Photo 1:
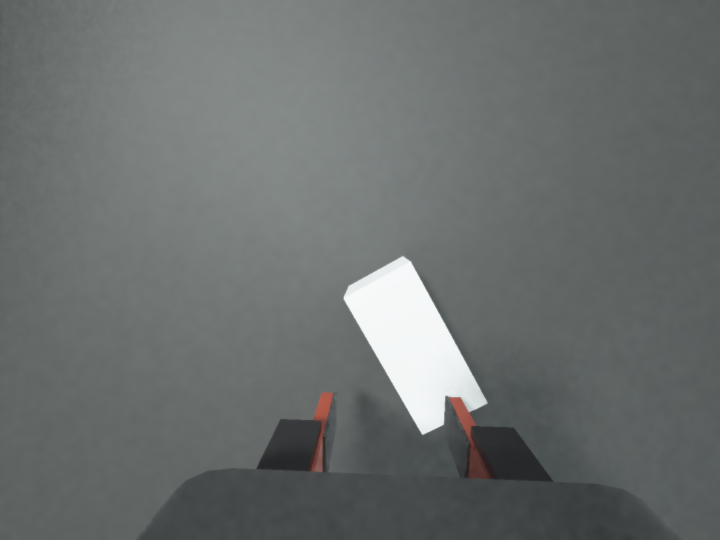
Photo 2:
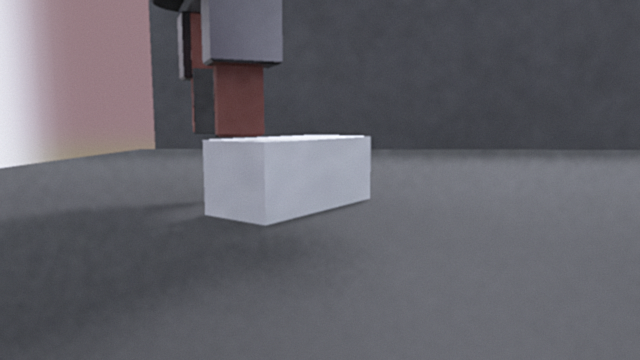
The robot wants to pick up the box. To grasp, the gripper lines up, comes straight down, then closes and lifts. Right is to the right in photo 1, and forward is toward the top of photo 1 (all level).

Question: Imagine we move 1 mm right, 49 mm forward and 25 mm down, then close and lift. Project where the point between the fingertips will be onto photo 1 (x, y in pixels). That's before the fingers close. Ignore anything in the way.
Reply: [390, 296]

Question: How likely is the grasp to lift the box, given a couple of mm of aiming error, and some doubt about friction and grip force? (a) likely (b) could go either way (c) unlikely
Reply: a

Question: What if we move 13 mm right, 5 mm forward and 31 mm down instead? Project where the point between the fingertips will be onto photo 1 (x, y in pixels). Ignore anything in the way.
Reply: [410, 370]

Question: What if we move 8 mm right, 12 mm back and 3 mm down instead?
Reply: [405, 432]

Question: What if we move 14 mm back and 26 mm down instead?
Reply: [386, 407]

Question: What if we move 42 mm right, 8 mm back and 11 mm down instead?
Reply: [471, 416]
